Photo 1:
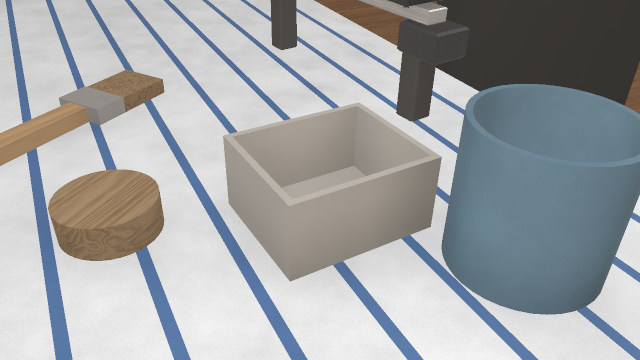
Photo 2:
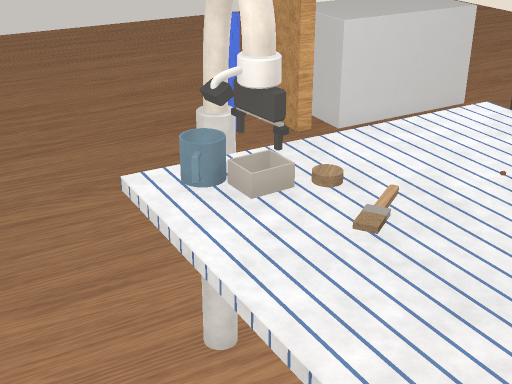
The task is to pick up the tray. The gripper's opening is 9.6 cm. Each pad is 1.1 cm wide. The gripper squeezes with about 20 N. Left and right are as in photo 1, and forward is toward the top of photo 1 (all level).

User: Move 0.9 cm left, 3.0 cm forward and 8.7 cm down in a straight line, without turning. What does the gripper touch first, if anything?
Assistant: The tray
